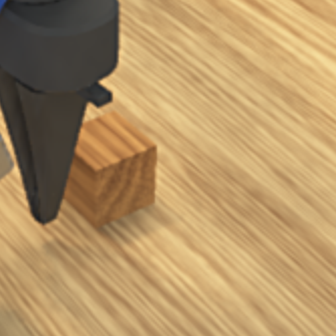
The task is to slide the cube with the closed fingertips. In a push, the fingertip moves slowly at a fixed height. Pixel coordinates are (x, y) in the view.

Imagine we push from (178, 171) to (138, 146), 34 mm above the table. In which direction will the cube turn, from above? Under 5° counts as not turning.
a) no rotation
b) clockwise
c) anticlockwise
c
